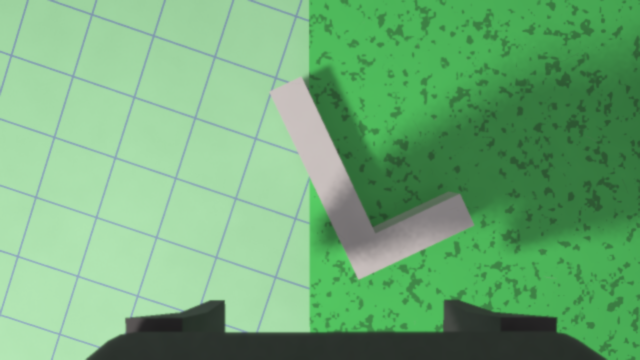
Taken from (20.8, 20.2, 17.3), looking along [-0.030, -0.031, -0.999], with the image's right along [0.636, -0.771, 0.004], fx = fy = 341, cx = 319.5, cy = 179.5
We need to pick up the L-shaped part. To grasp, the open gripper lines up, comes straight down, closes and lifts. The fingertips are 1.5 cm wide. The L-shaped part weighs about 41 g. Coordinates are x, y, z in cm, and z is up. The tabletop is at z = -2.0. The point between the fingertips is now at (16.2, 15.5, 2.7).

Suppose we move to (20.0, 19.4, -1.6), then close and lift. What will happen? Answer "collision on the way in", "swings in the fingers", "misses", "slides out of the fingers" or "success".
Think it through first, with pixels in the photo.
Open fingertips: (233, 185) and (404, 186)
Their height above the table: 0.4 cm
Way in: clear.
The fingers overlap it by 1.2 cm from their tips.
Width at the pads: 2.7 cm
Once gripped, the pads press on it head-on.
Weight: about 41 g
Center of mass: (358, 193), 1.4 cm horizontally from the middle of where it's gripped
The pads can hold that.
Answer: success

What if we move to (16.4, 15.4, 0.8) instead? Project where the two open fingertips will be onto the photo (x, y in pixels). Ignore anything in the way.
(240, 296) and (433, 296)

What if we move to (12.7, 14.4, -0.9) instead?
(219, 348) and (393, 348)

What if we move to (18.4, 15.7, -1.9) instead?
(268, 248) and (435, 247)

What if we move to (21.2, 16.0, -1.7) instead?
(296, 207) and (465, 207)
